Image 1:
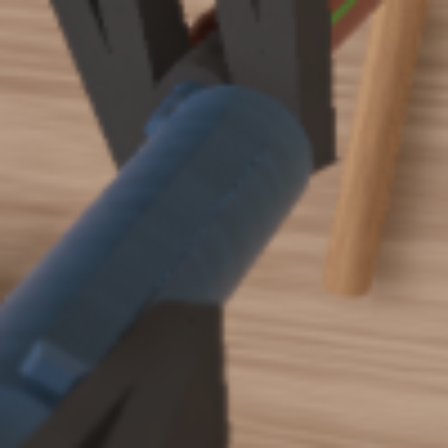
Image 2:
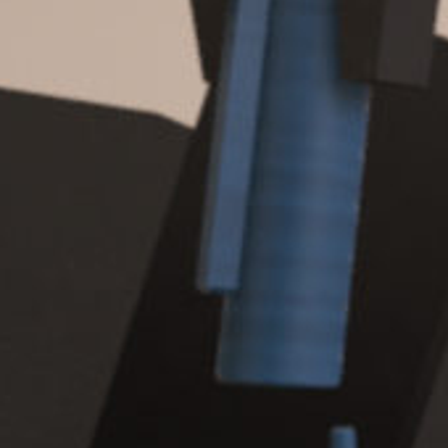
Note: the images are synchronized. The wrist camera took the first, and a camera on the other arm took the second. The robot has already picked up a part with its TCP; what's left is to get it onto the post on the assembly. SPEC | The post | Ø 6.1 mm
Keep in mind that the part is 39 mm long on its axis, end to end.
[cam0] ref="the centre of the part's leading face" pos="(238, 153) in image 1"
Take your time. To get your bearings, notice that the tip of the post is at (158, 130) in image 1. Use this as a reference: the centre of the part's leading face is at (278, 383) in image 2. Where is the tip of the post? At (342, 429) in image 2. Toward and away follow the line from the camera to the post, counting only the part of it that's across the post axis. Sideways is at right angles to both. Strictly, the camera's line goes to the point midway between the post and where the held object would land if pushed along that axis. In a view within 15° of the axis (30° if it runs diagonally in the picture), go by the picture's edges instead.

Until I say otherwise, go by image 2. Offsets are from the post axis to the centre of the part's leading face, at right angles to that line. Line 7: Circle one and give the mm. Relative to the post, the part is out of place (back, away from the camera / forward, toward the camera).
Back, away from the camera, 4 mm
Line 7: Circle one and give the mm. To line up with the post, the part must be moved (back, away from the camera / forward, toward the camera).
Forward, toward the camera, 4 mm
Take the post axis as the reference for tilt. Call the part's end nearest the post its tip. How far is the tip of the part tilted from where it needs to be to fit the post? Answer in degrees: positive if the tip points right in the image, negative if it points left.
-6°
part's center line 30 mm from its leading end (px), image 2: (313, 61)
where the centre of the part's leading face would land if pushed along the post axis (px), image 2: (278, 426)
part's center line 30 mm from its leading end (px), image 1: (58, 380)
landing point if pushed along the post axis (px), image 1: (255, 136)
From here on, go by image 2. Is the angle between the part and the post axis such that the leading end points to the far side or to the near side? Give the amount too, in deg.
near side, 5°
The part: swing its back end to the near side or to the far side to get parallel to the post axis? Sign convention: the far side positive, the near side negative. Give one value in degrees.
-5
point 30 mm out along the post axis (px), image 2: (338, 95)
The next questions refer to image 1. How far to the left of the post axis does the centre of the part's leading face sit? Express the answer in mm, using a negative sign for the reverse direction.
-7
